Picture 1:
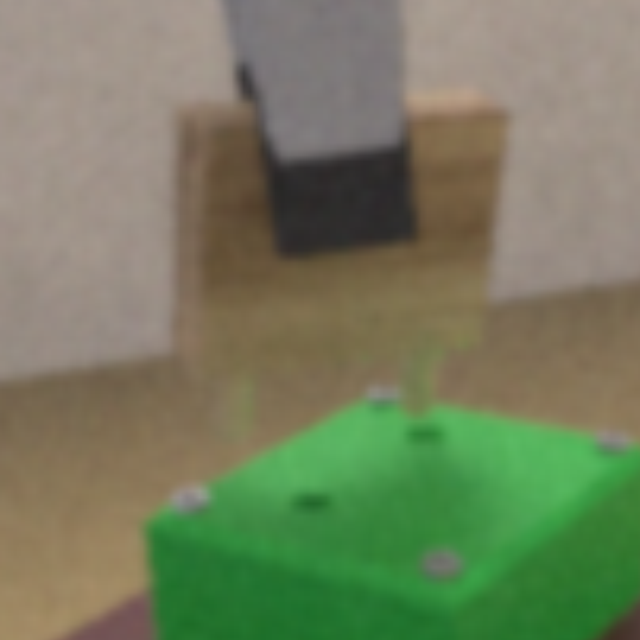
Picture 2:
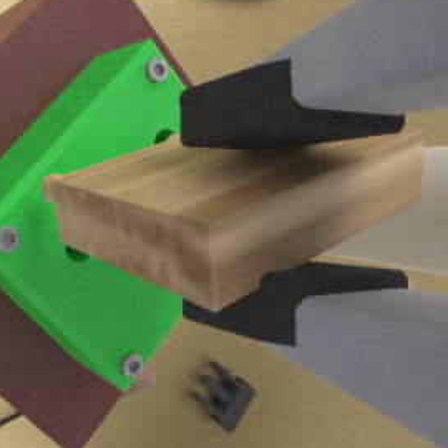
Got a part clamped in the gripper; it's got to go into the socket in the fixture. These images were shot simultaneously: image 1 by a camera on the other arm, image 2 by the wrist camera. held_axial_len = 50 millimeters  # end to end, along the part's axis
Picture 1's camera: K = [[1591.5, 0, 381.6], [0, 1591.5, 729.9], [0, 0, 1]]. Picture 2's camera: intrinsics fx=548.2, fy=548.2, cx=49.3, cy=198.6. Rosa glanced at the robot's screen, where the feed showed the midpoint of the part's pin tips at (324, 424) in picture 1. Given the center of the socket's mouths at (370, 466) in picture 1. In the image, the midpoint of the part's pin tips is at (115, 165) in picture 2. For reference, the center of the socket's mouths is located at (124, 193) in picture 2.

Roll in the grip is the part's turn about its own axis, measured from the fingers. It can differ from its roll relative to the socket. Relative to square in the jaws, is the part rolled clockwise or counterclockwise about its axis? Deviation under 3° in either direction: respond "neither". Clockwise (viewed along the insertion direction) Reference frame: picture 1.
Counterclockwise
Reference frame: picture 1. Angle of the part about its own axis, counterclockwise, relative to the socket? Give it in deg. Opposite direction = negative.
-30
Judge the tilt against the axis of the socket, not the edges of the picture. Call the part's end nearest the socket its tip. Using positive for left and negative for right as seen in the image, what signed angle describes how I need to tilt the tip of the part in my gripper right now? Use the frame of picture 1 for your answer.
-6°
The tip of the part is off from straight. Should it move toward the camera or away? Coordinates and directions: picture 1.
toward
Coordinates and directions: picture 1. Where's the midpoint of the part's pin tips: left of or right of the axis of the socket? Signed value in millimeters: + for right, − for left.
-7
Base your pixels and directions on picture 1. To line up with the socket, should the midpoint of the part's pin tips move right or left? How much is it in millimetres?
7 mm right
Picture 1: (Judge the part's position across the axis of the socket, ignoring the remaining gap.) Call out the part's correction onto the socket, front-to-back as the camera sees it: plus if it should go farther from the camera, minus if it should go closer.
-5 mm
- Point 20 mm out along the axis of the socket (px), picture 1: (365, 343)
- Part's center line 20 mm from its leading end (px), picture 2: (182, 179)
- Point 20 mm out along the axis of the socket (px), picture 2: (181, 198)
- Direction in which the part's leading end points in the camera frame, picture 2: [-0.52, -0.18, 0.84]
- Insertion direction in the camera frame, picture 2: [-0.44, -0.06, 0.90]
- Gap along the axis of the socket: 5 mm
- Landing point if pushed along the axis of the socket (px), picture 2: (102, 165)
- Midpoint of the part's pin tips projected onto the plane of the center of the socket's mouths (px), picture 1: (326, 455)
